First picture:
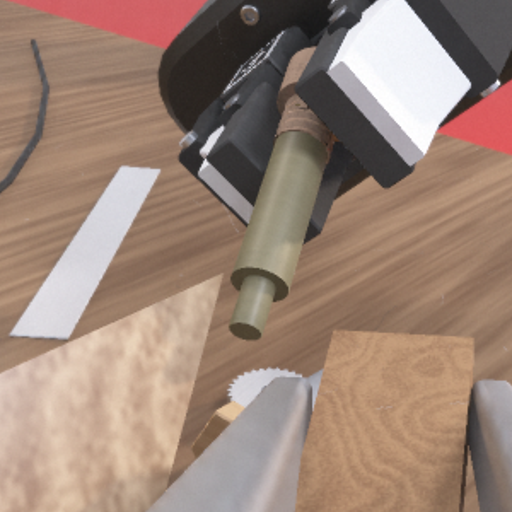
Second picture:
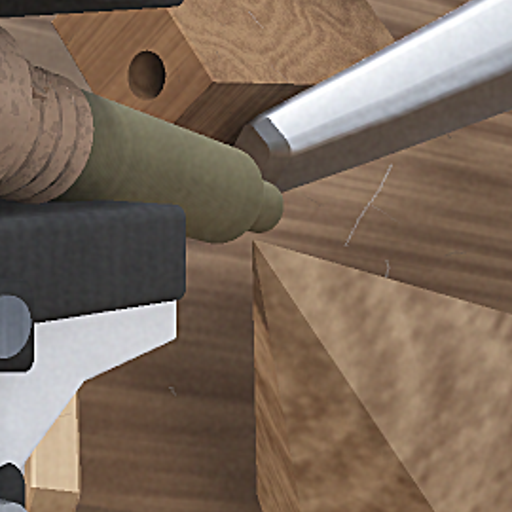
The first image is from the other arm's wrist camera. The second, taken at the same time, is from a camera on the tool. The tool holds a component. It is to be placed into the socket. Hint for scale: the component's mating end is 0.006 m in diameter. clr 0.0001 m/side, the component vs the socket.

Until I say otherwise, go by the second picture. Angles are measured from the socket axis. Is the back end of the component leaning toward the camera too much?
Yes

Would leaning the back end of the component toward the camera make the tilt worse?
Yes

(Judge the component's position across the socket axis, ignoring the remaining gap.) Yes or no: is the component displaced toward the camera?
Yes

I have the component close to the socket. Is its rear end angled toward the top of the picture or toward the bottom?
Top

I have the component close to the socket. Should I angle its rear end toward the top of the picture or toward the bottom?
Bottom

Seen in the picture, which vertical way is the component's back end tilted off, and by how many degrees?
Up, 11.5°

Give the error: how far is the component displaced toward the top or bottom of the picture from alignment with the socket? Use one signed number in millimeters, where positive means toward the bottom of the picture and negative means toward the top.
+16.3 mm

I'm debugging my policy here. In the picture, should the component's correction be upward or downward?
Upward

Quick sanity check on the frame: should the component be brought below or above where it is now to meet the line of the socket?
Above
